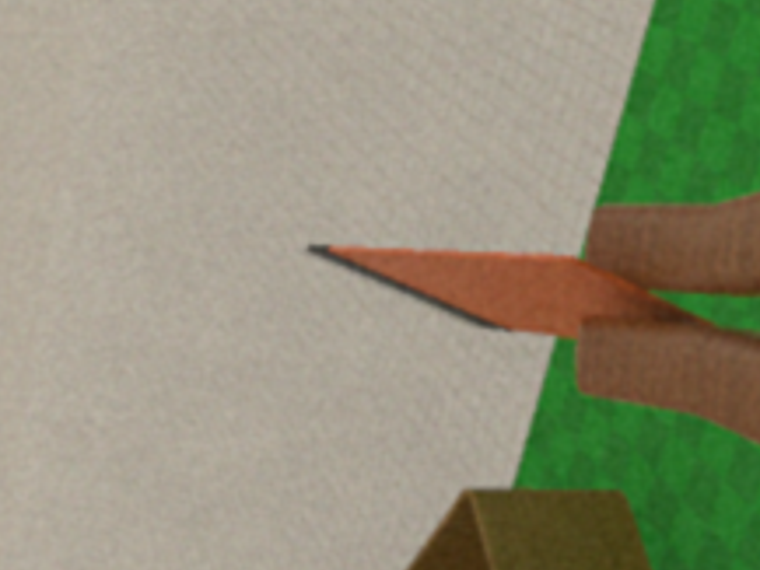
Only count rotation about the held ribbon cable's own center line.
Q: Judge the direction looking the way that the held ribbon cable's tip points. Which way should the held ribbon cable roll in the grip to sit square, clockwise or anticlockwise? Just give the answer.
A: Anticlockwise
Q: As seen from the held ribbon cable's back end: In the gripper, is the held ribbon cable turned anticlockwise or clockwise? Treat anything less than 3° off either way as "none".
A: Clockwise
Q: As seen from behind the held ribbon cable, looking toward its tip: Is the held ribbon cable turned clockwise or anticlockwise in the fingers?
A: Clockwise
